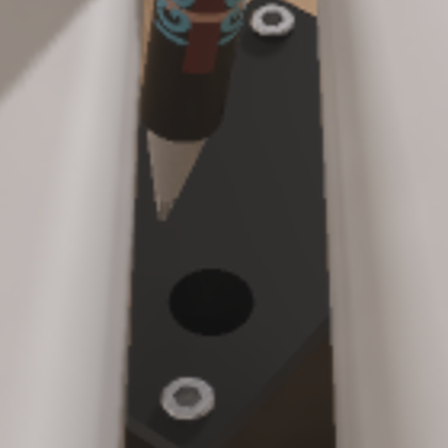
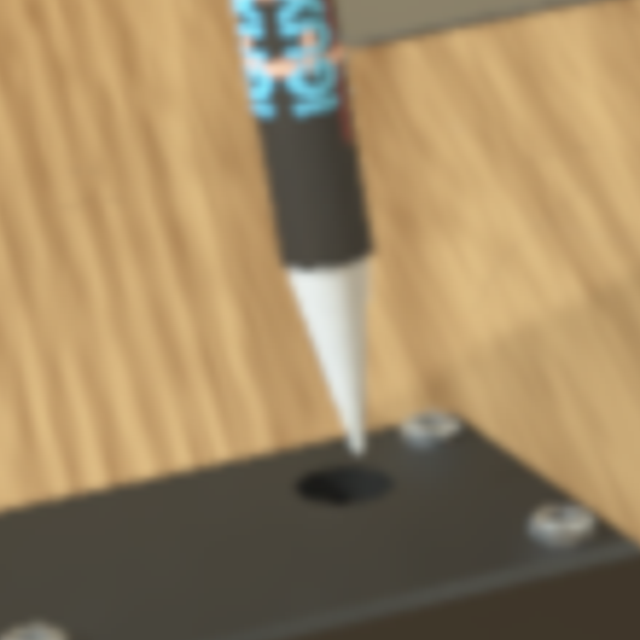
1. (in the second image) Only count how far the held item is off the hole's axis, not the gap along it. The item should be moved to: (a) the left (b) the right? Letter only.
a
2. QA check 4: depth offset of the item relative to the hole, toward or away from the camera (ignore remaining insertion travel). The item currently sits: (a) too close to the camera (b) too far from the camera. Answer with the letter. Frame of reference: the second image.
a
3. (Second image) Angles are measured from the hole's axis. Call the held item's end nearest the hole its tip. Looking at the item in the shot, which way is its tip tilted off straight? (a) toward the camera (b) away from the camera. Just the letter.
a
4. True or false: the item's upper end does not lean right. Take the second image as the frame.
true
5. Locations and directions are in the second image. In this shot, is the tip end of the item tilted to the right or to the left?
It's tilted to the right.
